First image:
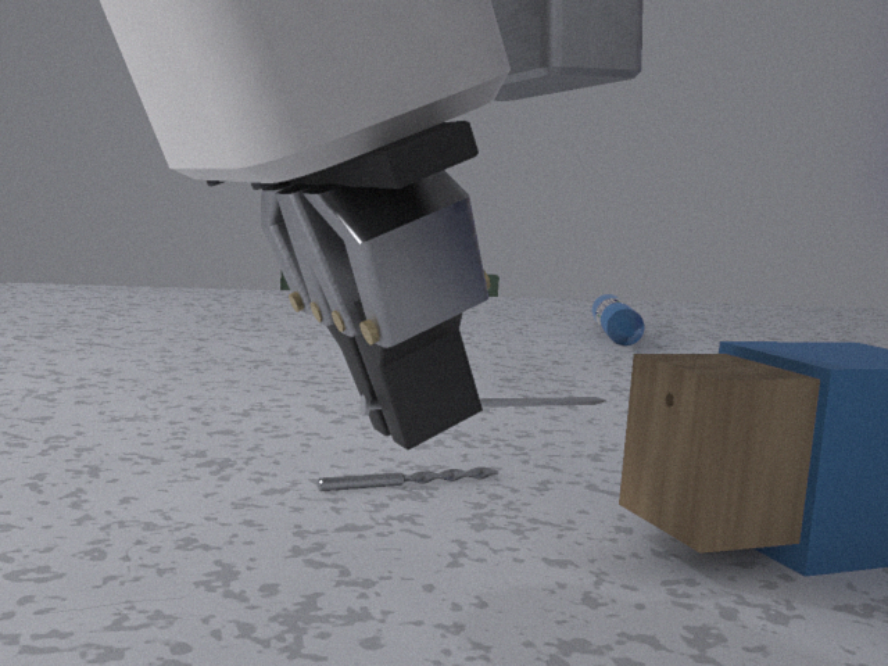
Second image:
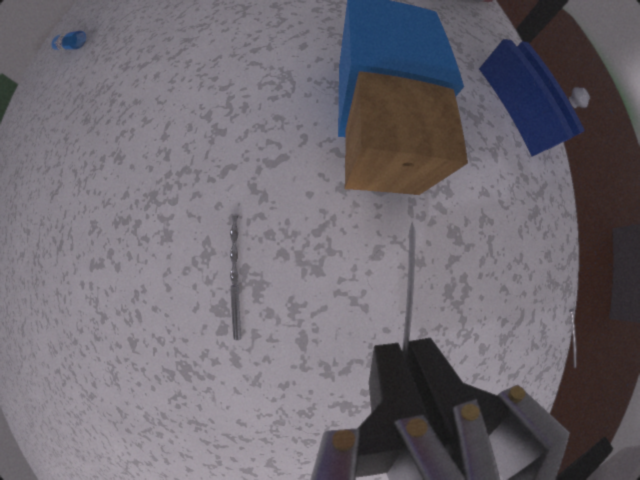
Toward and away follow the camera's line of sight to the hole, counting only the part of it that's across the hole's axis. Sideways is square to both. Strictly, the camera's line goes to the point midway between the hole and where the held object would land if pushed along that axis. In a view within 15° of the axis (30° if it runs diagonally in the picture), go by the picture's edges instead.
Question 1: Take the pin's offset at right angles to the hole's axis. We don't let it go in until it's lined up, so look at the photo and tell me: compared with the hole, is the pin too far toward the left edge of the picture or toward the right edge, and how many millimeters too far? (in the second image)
Toward the right edge, 0.7 mm
